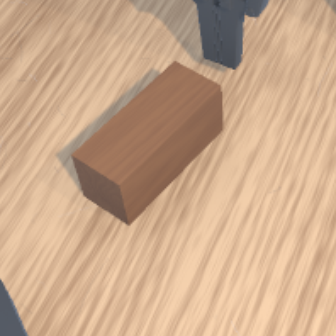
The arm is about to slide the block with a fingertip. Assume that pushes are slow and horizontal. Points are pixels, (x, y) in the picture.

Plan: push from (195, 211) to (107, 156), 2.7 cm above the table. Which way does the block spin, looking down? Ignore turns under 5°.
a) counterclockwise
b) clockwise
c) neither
b

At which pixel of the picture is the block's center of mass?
(152, 141)

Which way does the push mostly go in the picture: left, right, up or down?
left
